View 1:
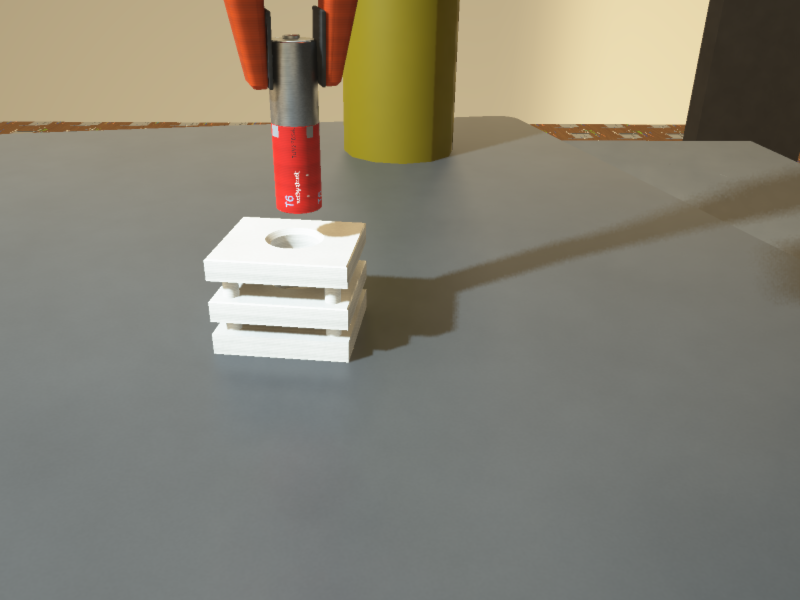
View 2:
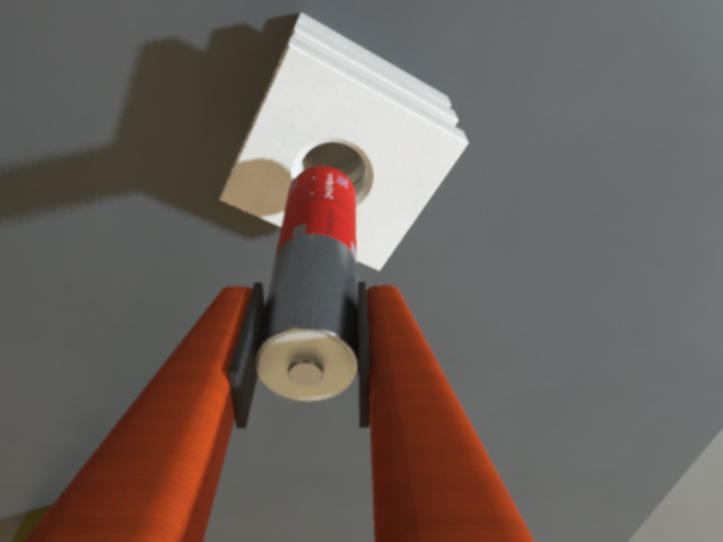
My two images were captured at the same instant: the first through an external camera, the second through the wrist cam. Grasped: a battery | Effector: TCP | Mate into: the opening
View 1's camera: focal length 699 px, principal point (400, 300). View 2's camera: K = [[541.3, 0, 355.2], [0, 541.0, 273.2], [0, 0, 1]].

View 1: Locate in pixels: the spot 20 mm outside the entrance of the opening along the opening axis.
(291, 177)
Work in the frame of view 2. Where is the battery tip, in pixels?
(322, 196)
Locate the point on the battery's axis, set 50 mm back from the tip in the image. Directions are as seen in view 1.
(291, 38)
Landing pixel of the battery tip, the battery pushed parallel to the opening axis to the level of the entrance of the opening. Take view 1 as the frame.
(300, 237)
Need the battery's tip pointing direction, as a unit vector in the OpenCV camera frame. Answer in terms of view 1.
[-0.02, 0.90, 0.44]
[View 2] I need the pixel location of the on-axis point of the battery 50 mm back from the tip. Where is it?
(306, 368)
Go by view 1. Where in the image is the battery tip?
(299, 207)
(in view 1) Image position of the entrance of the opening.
(294, 237)
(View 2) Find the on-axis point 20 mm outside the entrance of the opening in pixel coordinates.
(329, 221)
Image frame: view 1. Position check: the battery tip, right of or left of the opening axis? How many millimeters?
right, 2.0 mm
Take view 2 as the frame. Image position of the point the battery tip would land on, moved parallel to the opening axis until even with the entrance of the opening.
(324, 175)
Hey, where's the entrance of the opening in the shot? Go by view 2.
(332, 177)
